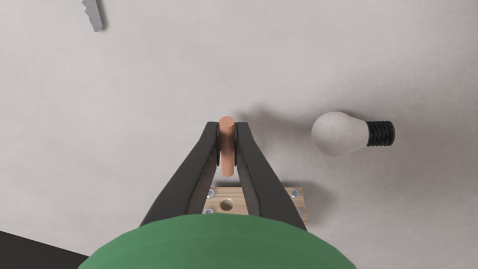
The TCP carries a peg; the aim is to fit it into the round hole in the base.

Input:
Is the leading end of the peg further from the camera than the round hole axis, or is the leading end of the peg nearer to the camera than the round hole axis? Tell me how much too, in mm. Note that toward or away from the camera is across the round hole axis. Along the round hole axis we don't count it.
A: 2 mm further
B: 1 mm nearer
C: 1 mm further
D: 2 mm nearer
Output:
D

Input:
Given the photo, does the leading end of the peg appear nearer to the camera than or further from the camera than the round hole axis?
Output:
Nearer

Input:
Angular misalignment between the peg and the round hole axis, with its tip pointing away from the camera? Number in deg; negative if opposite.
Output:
0

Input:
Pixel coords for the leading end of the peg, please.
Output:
(227, 171)

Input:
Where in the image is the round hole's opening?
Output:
(226, 204)

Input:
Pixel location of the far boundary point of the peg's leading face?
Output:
(227, 166)

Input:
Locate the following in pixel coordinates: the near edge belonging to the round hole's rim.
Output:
(226, 210)

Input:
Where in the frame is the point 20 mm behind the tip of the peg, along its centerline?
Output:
(227, 148)

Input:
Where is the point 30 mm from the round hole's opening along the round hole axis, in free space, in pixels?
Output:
(226, 178)

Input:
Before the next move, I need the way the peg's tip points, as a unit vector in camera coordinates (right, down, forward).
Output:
[-0.02, 0.67, 0.74]

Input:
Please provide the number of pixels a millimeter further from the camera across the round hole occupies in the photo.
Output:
1.4

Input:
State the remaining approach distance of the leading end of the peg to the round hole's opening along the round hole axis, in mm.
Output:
40 mm

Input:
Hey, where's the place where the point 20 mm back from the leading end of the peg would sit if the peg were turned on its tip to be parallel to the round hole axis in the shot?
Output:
(227, 148)

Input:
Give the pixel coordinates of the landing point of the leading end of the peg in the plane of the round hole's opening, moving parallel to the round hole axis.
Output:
(228, 207)

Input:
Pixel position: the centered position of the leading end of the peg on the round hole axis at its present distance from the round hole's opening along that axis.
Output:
(226, 168)
